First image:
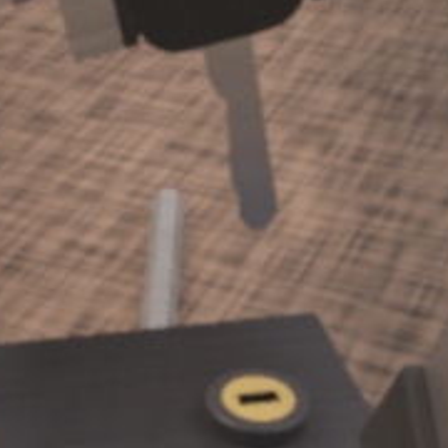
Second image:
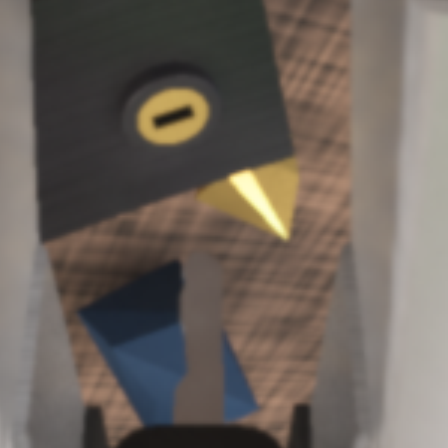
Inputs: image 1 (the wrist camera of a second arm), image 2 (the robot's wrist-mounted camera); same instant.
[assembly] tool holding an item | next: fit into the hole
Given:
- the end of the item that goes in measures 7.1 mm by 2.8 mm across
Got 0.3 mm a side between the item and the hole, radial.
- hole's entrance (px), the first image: (258, 398)
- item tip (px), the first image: (258, 226)
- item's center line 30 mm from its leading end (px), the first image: (228, 49)
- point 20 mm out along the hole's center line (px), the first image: (271, 305)
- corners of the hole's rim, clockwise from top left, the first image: (235, 394), (276, 390), (281, 401), (240, 406)
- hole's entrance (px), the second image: (173, 116)
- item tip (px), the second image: (199, 257)
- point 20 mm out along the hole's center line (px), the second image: (200, 189)
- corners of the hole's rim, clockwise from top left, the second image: (150, 117), (191, 103), (195, 116), (155, 130)
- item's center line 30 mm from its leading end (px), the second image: (198, 419)
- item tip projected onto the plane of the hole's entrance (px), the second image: (152, 120)
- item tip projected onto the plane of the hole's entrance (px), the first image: (236, 397)
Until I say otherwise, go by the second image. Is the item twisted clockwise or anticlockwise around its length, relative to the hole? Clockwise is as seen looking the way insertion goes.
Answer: clockwise
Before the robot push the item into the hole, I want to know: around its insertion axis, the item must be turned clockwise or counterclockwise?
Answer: Counterclockwise
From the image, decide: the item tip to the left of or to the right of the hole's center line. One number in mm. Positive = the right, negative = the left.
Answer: -3.8
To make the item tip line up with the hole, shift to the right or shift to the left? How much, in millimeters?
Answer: right, 3.8 mm
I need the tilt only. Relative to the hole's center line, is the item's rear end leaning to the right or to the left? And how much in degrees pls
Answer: left, 14°
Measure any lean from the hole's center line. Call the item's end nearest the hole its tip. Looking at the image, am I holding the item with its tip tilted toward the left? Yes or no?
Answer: No
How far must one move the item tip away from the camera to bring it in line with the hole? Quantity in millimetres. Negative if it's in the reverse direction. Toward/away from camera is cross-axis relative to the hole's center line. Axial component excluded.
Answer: 1.0
